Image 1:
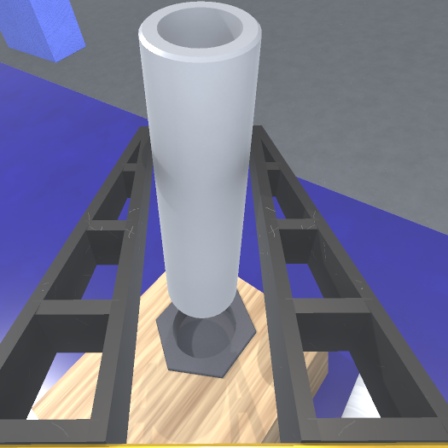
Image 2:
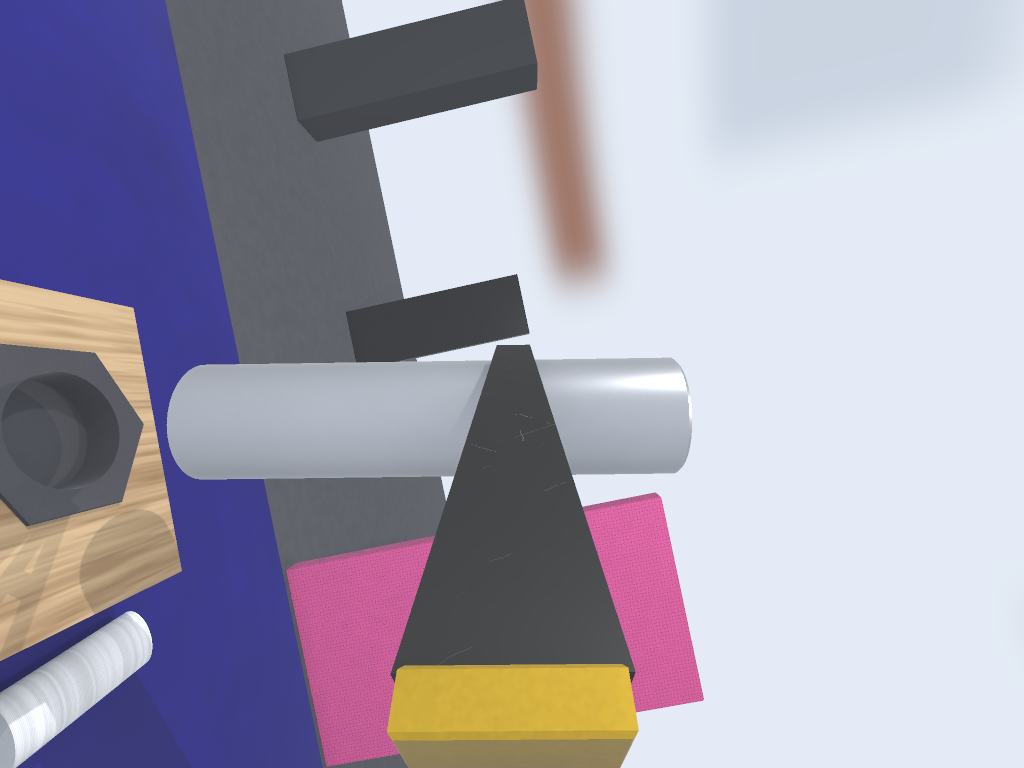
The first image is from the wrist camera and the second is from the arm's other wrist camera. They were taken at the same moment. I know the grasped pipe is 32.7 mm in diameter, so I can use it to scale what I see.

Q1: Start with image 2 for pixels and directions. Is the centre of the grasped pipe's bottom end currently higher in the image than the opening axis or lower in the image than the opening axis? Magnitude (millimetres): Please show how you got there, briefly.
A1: Leading end at (207, 421), opening at (67, 429)
Gap along the axis ≈ 39.5 mm
Pushed straight in, it lands at (78, 448)
Its miss has a component of 21.1 px down in the image
Scale that way ≈ 3.48 px/mm
Offset = 21.1 / 3.48 = 6.1 mm
Final answer: lower, 6.1 mm
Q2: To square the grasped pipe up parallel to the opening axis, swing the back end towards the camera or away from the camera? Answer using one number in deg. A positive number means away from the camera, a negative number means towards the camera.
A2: -1
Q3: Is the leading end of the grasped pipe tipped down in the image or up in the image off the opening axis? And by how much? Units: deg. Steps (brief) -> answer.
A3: Leading end at (207, 421)
50 mm back along its center line: (381, 419)
If it were straight, that would be at (375, 385)
The difference has a component of 34.0 px down in the image
At about 3.51 px/mm, that's 34.0 / 3.51 = 9.7 mm
Its back end leans asin(9.7 / 50) = 11° that way, so its leading end points up in the image
Final answer: up, 11 degrees
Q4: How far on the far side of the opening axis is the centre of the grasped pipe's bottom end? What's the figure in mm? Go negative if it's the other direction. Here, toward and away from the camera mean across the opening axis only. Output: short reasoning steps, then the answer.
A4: Image 2: leading end at (207, 421), opening at (67, 429)
Image 1: leading end at (202, 283), opening at (204, 324)
Let g be the gap along the axis, d the offset away from image 2's camera, and s the offset downward in image 2
s ≈ 6.1 mm
In image 2 it looks 29.1 mm out along the axis: 0.71 g + 0.71 d - 0.02 s = 29.1
In image 1 it looks 5.1 mm across the axis (right is positive): 0.79 d + 0.61 s = 5.1
Solving: g = 39.4 mm, d = 1.7 mm
Final answer: 1.7
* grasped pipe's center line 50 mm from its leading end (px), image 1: (201, 218)
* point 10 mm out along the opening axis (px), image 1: (200, 314)
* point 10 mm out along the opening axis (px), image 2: (100, 422)
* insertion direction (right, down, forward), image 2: [-0.98, 0.21, 0.05]
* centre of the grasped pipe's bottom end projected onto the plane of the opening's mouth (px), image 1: (215, 327)
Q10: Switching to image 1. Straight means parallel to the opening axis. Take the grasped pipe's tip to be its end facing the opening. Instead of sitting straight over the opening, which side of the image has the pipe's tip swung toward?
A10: Left
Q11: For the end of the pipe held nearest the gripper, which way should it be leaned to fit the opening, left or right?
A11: left
